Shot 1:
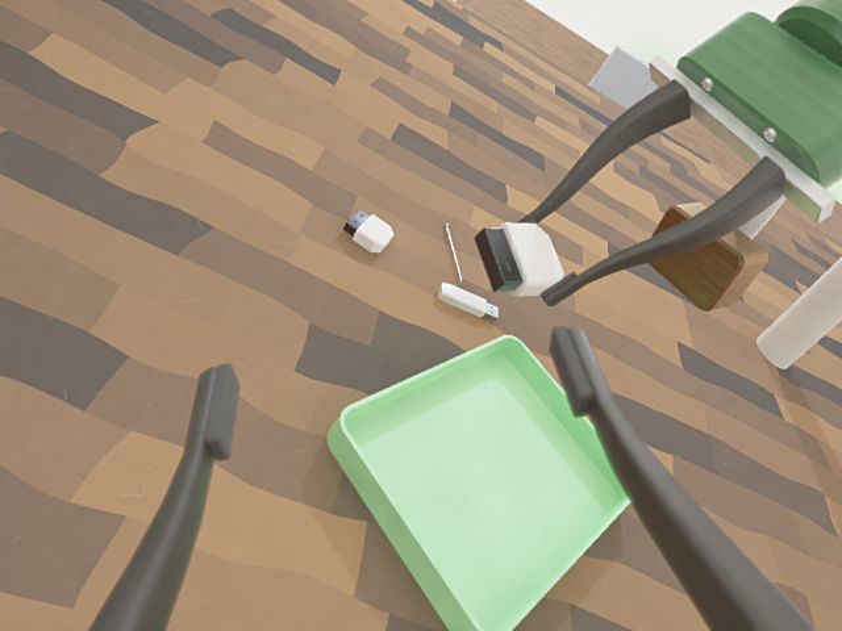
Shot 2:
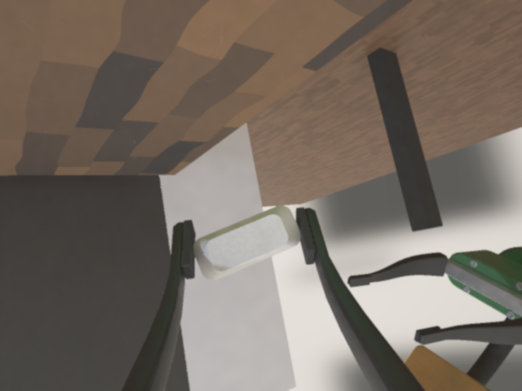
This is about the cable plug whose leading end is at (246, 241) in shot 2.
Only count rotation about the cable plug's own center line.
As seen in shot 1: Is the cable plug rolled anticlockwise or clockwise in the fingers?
clockwise
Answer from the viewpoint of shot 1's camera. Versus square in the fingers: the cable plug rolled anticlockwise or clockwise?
clockwise
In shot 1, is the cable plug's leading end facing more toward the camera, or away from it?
toward
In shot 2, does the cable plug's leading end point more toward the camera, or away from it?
away
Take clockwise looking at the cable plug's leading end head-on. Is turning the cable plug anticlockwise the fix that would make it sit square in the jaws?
yes
